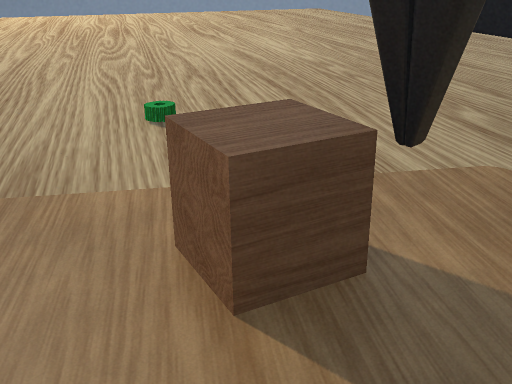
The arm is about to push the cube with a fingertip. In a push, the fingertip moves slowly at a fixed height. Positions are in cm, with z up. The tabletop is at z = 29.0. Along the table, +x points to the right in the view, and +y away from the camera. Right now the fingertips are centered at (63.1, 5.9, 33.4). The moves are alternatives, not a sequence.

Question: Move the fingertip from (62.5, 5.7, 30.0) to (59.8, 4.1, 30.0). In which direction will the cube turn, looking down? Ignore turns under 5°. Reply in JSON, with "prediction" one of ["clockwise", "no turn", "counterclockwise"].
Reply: {"prediction": "clockwise"}

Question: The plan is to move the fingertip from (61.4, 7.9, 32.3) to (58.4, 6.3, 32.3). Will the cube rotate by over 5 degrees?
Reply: Yes

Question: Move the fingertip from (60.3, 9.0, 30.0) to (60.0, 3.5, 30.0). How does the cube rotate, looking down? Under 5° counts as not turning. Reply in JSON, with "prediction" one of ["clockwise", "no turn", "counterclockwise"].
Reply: {"prediction": "clockwise"}

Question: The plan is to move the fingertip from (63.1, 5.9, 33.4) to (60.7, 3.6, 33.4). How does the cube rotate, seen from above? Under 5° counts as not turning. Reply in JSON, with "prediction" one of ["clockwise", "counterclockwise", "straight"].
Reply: {"prediction": "clockwise"}

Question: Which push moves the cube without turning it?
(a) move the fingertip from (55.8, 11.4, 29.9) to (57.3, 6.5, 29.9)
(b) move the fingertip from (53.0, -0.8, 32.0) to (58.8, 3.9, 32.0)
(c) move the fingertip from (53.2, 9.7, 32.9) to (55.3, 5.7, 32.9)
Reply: (a)
